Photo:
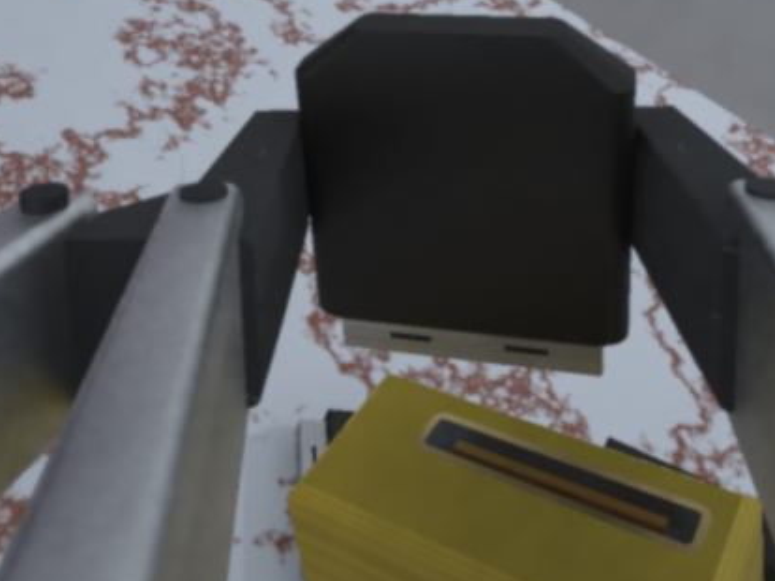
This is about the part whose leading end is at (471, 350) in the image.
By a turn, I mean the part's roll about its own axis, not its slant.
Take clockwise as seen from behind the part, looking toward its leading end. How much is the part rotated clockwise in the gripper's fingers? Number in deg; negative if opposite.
11
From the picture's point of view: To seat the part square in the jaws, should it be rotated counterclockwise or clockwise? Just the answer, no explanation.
Counterclockwise
